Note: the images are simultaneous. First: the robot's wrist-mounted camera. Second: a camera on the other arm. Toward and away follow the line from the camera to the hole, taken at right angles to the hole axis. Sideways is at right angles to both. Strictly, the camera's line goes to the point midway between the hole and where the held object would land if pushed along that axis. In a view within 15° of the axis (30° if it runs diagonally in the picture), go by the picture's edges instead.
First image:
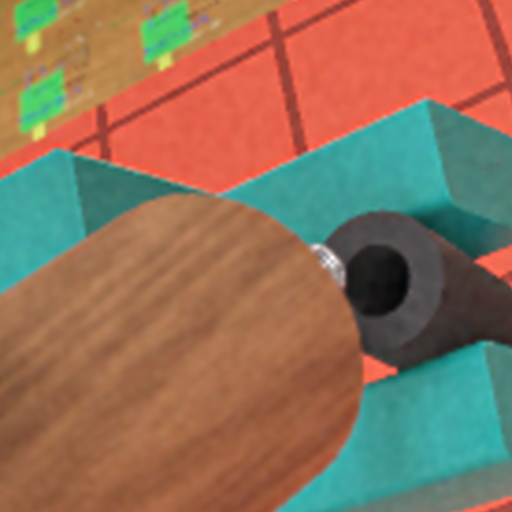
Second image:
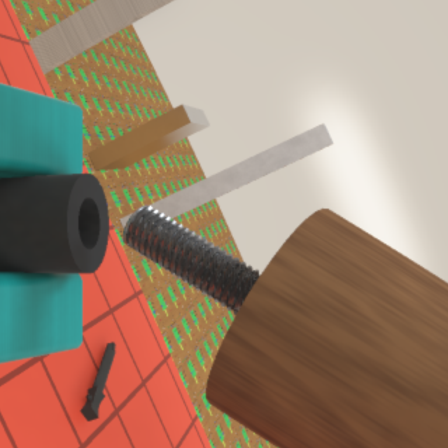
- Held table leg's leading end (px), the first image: (316, 273)
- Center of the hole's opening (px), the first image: (375, 280)
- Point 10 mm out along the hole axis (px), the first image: (331, 255)
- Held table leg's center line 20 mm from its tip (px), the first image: (218, 346)
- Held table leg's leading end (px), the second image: (136, 224)
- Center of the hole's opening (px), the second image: (89, 223)
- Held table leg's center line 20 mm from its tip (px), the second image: (267, 305)
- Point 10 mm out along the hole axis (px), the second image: (159, 222)
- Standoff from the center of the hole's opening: 7.8 mm
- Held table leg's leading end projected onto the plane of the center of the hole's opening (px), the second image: (81, 225)
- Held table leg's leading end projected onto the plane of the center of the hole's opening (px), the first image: (352, 292)
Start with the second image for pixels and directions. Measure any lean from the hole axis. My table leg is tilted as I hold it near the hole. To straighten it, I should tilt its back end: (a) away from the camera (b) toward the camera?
a
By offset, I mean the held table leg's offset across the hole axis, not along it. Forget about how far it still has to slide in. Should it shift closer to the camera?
No
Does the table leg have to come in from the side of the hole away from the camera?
No
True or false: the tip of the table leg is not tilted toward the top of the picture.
False
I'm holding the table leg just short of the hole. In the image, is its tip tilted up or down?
Up
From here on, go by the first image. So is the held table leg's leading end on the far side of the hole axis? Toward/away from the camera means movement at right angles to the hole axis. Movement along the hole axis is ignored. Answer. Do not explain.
Yes
